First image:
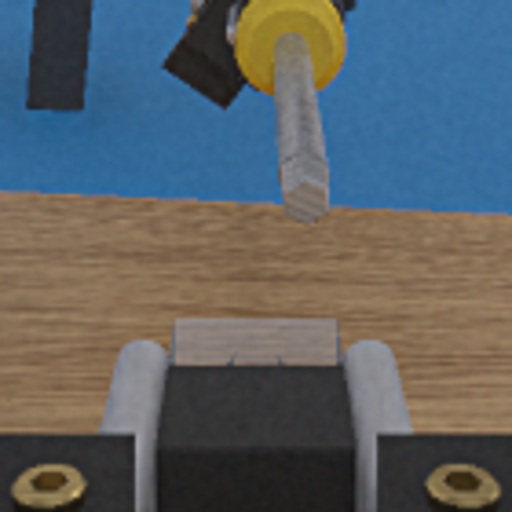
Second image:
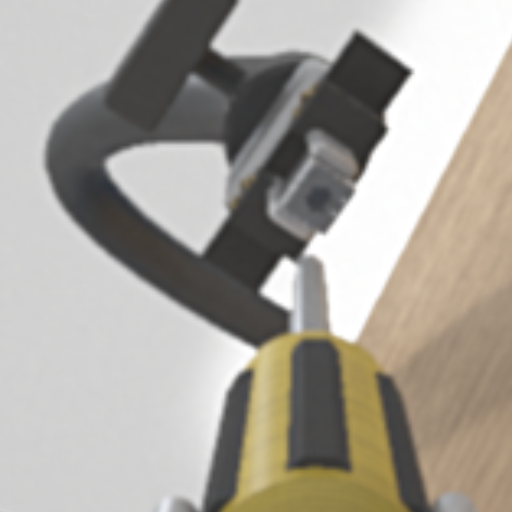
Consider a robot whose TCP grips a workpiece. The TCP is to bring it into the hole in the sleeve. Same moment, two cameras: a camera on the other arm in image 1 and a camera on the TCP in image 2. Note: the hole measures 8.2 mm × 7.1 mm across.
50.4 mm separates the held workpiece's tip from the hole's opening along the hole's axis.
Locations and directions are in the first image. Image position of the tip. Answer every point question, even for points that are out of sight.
(306, 202)
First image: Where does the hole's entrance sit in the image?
(256, 385)
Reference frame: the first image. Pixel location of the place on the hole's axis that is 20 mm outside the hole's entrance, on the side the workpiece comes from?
(256, 301)
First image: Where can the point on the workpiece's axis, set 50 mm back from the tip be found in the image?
(295, 96)
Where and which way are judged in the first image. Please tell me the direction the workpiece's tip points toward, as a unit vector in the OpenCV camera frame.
[0.00, 0.22, -0.98]
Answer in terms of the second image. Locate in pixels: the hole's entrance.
(319, 200)
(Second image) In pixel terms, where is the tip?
(310, 268)
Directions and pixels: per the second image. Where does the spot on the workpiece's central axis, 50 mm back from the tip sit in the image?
(311, 335)
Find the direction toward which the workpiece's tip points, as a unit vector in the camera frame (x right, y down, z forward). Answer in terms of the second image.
[0.00, -0.18, 0.98]
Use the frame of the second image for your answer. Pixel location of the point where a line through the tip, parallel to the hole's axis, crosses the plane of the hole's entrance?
(300, 218)
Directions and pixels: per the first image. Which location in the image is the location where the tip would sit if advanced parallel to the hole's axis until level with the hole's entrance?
(327, 373)
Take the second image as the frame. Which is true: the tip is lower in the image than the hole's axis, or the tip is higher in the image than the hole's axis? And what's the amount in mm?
Lower, 5.1 mm
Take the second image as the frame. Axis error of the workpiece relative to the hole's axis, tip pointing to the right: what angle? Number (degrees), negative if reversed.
3
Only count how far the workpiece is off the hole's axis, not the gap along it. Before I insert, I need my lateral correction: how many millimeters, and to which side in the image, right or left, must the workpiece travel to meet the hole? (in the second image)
5.1 mm, right
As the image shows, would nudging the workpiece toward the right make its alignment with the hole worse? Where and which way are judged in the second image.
No
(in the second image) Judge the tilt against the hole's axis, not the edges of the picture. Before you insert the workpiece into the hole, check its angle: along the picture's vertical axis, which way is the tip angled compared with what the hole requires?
Down
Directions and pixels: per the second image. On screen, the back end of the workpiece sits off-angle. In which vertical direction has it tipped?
Up
